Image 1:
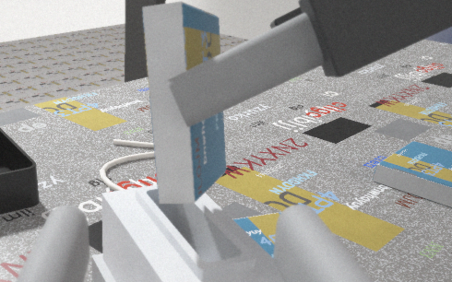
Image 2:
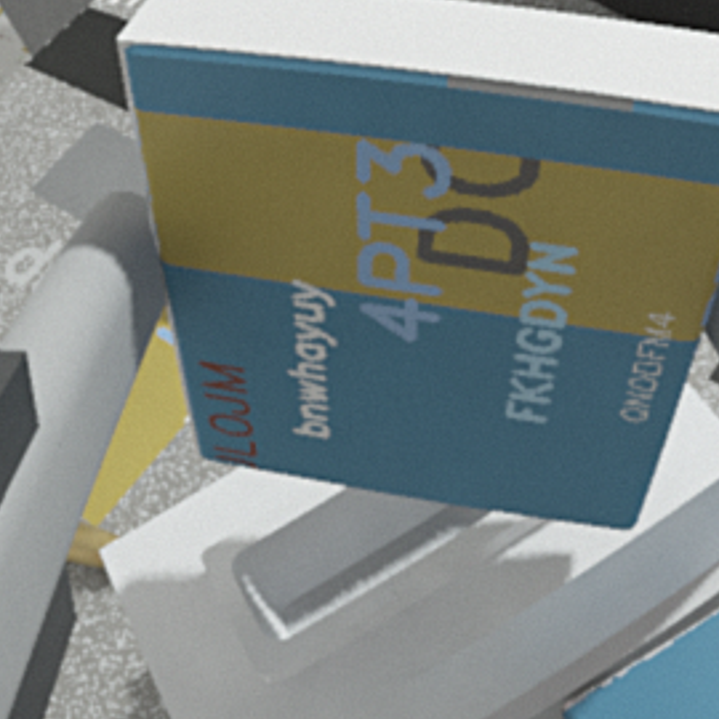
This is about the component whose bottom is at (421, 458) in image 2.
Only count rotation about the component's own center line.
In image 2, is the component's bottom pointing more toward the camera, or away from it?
away

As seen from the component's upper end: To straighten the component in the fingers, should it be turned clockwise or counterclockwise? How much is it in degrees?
counterclockwise, 12.1 degrees

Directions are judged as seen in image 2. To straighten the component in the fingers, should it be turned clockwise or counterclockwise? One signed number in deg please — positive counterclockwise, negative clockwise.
12.1

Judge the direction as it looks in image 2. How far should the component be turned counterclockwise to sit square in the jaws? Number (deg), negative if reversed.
12.1
